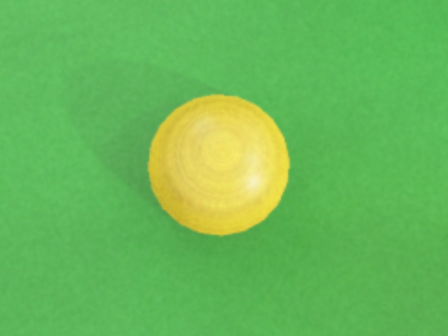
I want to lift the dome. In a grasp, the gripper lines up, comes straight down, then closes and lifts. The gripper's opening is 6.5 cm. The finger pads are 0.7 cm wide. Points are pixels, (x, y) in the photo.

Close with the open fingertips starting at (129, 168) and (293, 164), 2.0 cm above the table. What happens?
It slips out of the fingers as they lift.
